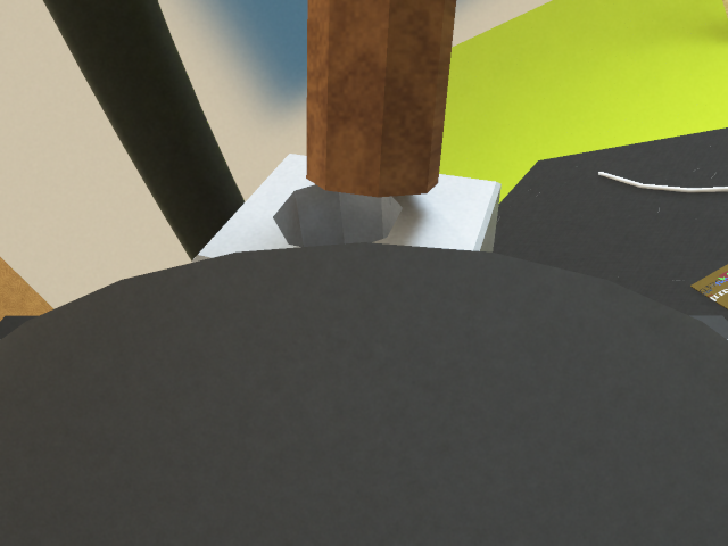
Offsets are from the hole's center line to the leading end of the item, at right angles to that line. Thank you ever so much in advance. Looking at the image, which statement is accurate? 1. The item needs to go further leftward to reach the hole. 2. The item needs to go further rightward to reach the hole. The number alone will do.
1
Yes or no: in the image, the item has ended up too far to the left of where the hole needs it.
No
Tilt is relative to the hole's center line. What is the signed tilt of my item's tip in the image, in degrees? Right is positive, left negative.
-7°
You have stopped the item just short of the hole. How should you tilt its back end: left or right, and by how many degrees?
Left, 7°
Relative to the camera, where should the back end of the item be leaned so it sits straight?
Toward the camera
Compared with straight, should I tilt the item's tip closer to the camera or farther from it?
Farther from the camera.
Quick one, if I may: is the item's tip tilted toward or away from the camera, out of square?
Toward
